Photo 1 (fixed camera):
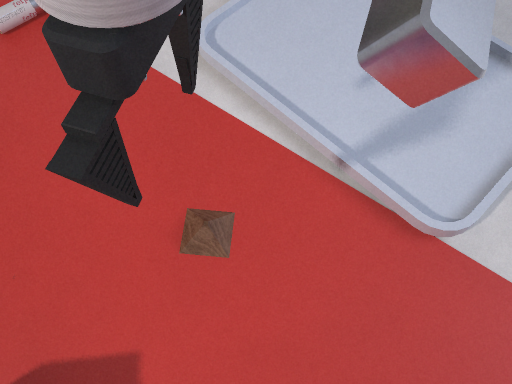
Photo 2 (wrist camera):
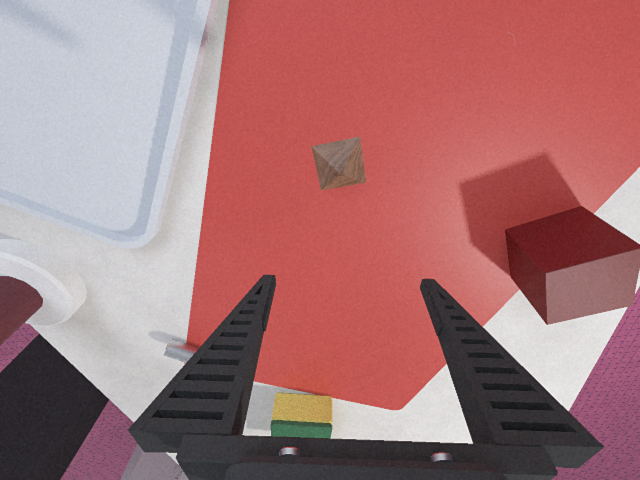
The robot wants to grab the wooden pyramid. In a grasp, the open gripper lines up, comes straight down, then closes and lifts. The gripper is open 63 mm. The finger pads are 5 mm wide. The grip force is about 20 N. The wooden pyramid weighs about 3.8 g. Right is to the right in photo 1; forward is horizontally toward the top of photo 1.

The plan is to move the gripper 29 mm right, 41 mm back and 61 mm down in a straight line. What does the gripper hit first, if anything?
Nothing
